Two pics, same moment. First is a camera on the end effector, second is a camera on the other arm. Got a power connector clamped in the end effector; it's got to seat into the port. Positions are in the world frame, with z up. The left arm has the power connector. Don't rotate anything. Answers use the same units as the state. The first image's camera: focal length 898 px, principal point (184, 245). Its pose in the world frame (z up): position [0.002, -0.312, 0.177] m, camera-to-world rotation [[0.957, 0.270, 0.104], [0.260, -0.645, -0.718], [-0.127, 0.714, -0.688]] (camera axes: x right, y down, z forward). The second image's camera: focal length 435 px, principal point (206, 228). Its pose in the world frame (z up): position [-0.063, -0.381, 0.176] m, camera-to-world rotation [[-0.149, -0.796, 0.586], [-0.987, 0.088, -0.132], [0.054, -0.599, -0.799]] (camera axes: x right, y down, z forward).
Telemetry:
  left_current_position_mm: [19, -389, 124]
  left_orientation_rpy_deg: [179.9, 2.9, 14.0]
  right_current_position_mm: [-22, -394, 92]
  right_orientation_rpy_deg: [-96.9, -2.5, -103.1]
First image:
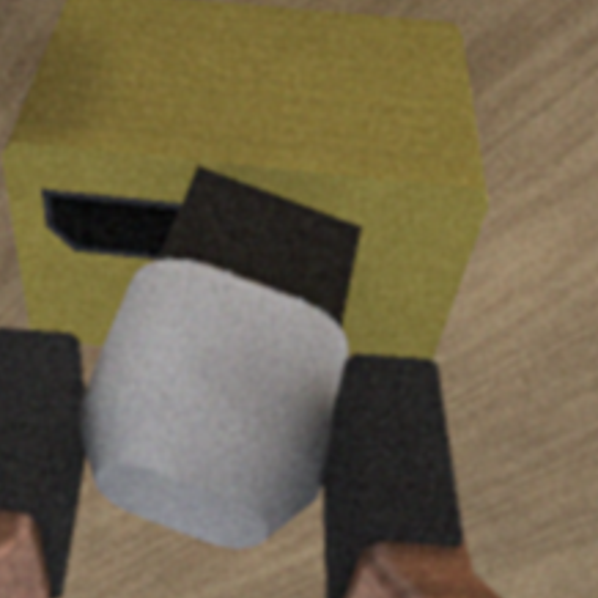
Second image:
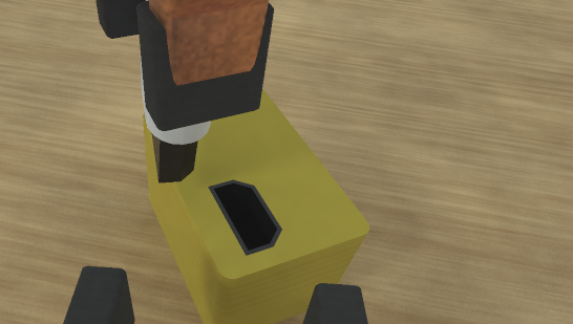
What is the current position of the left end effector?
[19, -389, 124]
